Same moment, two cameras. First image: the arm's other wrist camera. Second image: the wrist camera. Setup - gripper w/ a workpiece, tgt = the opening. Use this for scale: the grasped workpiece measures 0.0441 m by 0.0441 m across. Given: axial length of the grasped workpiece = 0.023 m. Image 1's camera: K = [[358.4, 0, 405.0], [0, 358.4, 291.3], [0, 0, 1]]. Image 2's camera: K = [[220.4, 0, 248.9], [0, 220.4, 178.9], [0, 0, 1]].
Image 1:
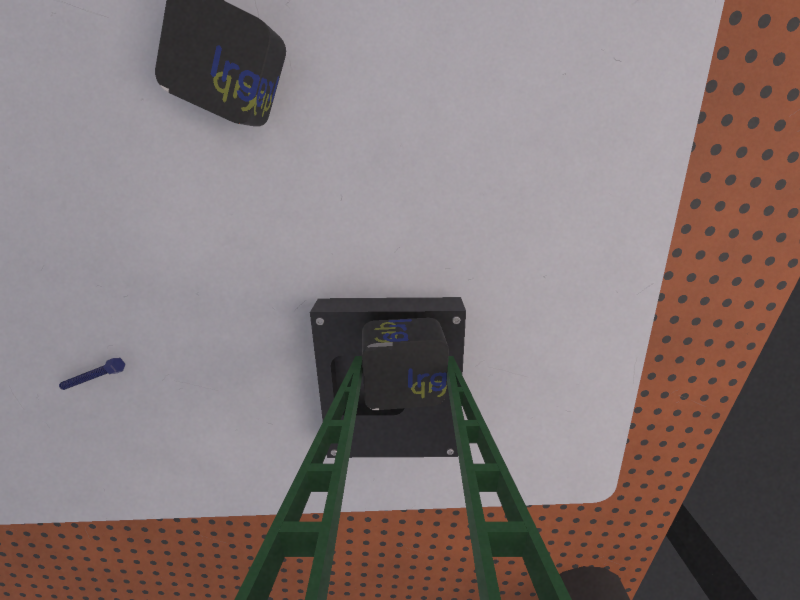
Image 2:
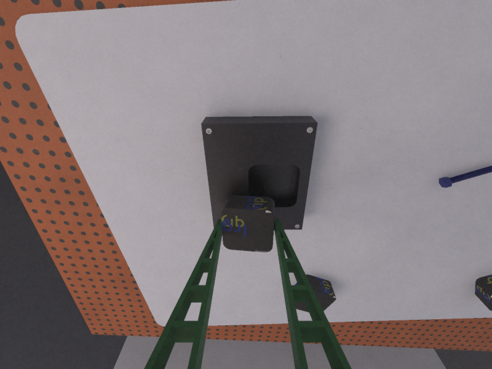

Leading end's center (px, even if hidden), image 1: (401, 351)
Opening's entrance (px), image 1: (368, 386)
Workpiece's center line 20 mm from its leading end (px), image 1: (405, 373)
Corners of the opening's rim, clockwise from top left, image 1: (329, 355), (404, 355), (405, 415), (335, 415)
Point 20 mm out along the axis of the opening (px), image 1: (365, 408)
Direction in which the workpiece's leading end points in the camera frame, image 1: [-0.11, -0.45, 0.89]
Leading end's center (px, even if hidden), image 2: (250, 216)
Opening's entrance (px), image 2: (273, 187)
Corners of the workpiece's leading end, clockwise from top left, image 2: (226, 194), (274, 197), (272, 236), (228, 233)
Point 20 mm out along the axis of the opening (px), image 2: (275, 200)
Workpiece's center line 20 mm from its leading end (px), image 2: (247, 229)
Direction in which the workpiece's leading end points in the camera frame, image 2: [0.11, -0.42, 0.90]
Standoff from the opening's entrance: 5.7 mm
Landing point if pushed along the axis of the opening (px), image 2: (250, 212)
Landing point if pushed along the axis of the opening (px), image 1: (401, 346)
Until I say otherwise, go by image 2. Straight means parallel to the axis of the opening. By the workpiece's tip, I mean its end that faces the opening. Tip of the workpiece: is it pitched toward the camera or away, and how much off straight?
Away, 6°
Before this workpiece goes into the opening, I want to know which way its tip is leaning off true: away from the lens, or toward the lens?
Away from the lens
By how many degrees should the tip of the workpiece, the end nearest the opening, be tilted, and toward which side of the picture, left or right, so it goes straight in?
6° to the left
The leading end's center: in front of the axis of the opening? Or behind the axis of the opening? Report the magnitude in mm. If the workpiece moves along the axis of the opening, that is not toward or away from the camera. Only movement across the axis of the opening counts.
Behind, 26.5 mm
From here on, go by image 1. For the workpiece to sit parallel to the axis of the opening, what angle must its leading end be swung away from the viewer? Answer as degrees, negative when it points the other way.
5
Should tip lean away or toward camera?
away
